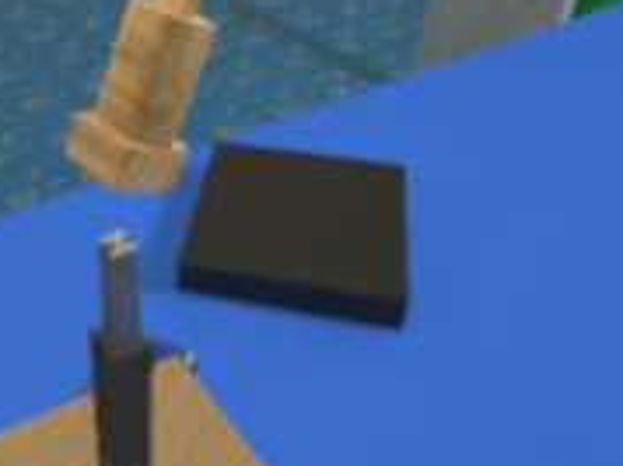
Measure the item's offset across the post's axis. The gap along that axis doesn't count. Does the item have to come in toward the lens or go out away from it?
out
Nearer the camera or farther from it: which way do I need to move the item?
Farther from it.
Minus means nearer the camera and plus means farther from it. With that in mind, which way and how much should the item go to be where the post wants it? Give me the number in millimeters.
+4.3 mm
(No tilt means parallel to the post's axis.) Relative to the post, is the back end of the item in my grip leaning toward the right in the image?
Yes
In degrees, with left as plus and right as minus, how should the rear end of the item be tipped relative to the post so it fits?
+19.4°
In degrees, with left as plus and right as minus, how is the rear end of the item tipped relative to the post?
-19.4°
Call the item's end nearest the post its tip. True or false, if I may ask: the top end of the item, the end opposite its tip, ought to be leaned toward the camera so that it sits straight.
True
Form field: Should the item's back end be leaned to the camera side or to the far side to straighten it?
The back end should be leaned 16.5° to the camera side.
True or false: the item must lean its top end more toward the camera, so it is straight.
True
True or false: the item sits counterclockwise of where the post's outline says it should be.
True.
